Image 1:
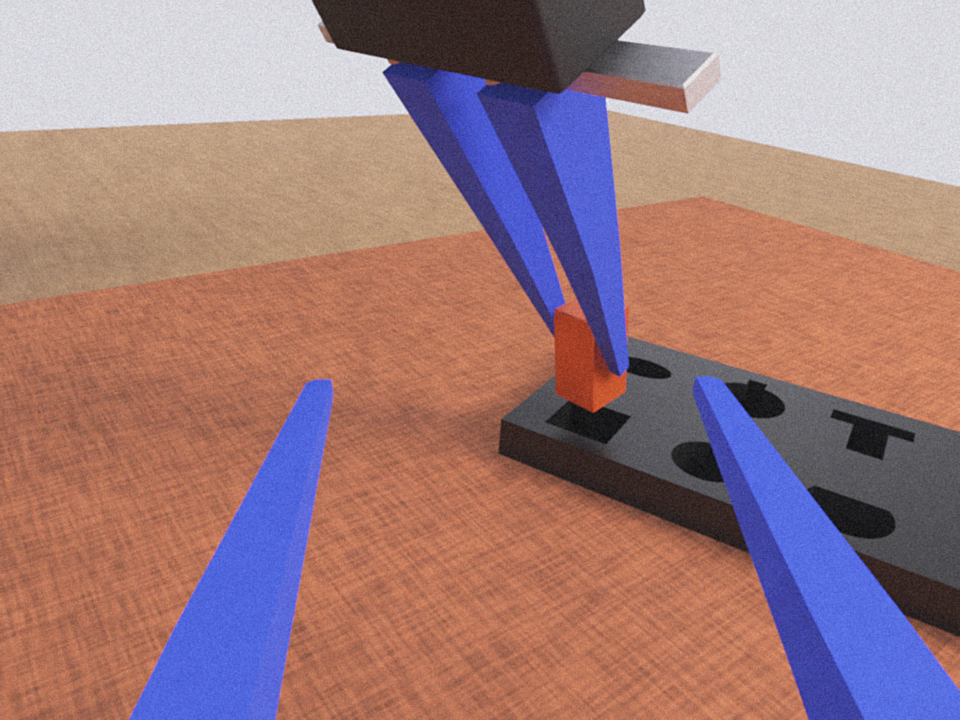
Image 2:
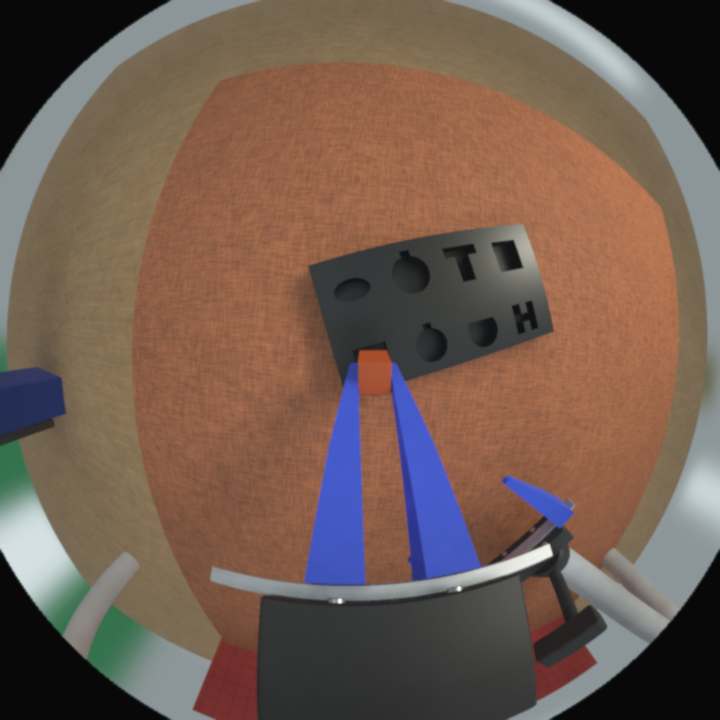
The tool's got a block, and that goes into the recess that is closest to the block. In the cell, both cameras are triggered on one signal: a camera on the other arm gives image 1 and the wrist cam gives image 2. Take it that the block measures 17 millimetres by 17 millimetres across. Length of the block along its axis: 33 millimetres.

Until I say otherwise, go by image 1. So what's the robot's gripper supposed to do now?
Tilt the block's rear end 7° right and 6° away from the camera, pivoting on its tip. Turn it 16° counterclockwise, as seen from its rear end. Then slide it straight in.
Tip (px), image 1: (590, 393)
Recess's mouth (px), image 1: (588, 419)
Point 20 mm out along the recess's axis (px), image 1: (596, 368)
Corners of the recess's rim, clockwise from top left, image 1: (544, 422), (573, 396), (631, 416), (606, 444)
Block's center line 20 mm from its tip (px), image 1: (590, 343)
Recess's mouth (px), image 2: (373, 362)
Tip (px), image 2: (373, 363)
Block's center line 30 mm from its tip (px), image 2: (374, 377)
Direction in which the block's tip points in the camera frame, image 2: [0.02, -0.22, 0.97]
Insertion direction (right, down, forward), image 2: [-0.01, -0.08, 1.00]
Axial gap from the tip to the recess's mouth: 10 mm
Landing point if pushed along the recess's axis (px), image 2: (372, 362)
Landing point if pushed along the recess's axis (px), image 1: (586, 418)

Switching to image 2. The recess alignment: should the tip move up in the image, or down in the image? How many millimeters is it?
0 mm

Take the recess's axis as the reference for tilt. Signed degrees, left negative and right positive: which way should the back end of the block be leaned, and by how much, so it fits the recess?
+2°

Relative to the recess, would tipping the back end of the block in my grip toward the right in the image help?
Yes
